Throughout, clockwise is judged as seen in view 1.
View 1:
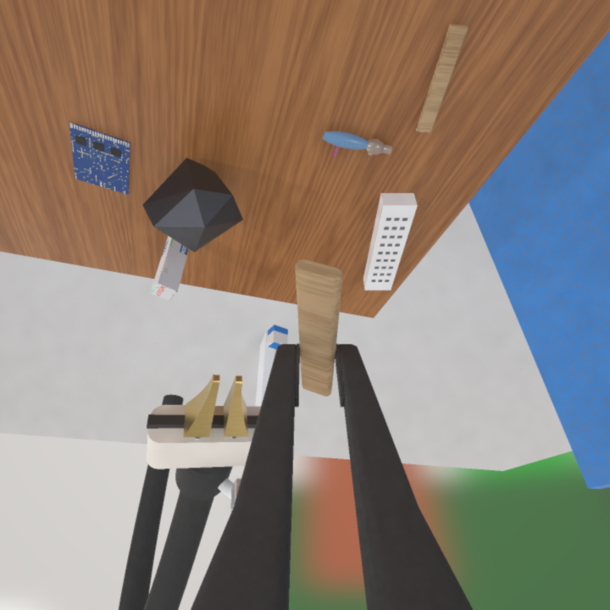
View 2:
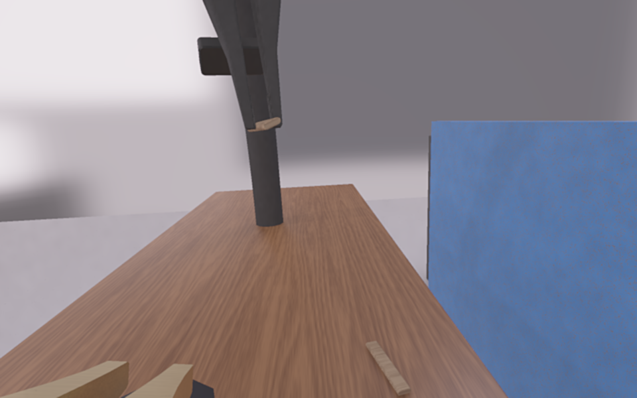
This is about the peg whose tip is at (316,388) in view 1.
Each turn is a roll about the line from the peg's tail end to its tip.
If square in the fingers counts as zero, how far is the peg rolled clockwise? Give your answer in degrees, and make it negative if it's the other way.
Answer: 21.3
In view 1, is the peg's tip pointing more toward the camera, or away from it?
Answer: Away
